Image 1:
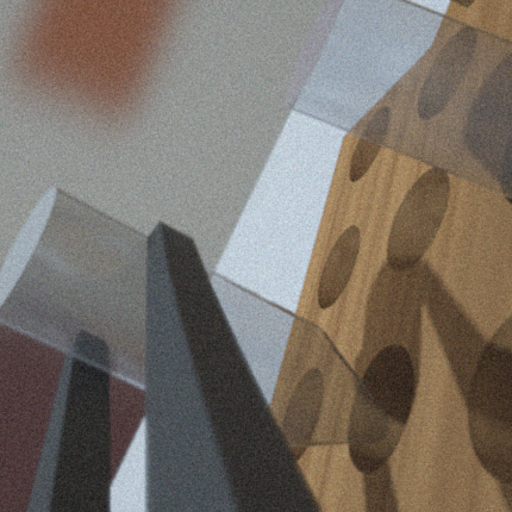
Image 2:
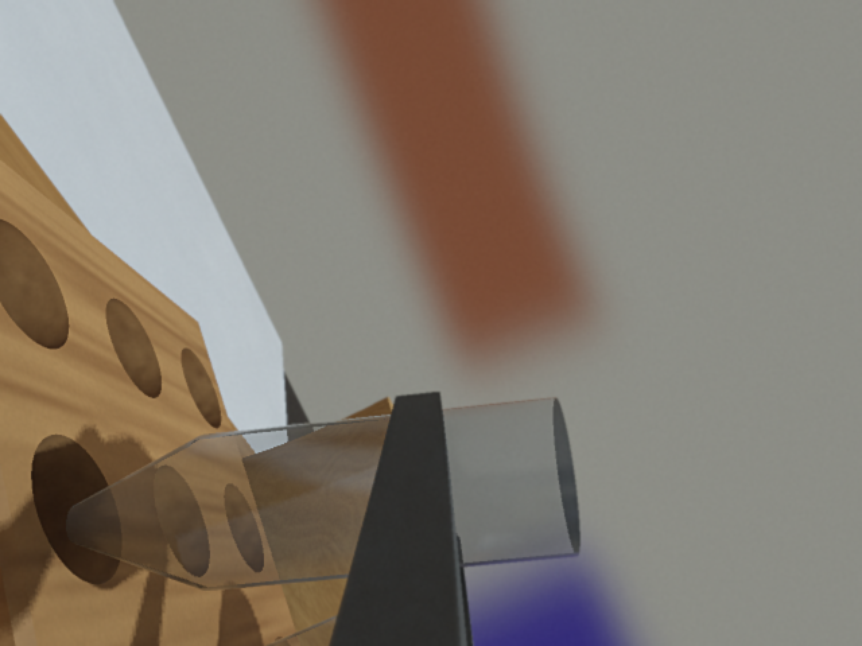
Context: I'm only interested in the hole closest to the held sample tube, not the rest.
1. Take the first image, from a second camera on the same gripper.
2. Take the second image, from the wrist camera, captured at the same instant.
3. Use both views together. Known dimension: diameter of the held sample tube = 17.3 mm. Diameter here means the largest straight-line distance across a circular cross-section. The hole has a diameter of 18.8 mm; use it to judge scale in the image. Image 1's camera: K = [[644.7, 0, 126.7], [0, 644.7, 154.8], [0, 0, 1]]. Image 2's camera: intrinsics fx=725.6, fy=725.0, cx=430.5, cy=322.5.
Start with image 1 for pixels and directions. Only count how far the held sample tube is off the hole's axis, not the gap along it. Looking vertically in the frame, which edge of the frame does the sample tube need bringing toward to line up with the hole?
The top edge
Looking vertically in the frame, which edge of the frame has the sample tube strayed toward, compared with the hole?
The bottom edge
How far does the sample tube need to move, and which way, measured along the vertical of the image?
3 mm toward the top
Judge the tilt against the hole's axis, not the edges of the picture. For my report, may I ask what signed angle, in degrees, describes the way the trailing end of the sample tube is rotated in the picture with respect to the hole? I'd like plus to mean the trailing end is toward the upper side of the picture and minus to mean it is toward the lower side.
+3°
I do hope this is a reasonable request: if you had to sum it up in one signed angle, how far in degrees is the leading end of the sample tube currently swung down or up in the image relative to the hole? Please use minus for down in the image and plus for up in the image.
-3°
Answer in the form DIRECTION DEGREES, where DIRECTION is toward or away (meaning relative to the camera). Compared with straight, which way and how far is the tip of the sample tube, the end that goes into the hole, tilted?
away 17
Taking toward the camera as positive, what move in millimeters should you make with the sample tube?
-3 mm
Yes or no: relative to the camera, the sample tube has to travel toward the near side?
No
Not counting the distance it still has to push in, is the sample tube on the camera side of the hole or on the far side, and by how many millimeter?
On the camera side, 3 mm.
